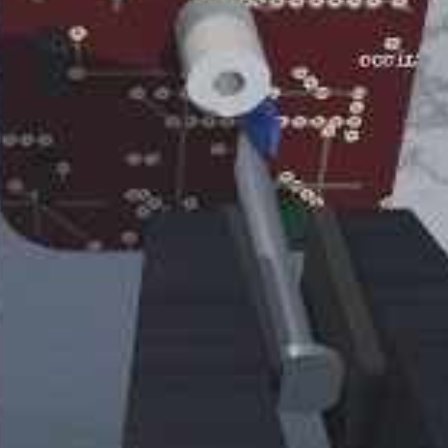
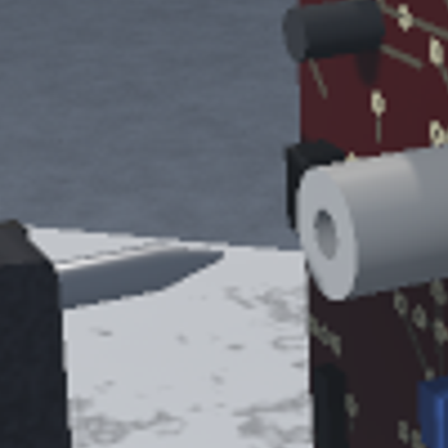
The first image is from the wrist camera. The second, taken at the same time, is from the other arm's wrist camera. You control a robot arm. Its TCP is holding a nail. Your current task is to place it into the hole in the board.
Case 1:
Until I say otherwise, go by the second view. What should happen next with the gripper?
It's lined up and straight, so slide it straight in.
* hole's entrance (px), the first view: [228, 83]
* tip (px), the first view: [241, 134]
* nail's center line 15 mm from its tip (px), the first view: [270, 248]
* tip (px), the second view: [223, 254]
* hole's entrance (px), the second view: [325, 234]
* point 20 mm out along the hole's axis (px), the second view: [64, 285]
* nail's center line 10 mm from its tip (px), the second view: [90, 280]
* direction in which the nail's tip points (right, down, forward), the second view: [0.91, -0.16, 0.37]
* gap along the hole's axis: 0.0081 m
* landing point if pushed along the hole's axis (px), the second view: [325, 234]
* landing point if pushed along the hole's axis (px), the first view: [228, 83]
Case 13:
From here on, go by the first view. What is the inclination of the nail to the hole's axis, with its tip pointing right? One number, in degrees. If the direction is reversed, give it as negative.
0
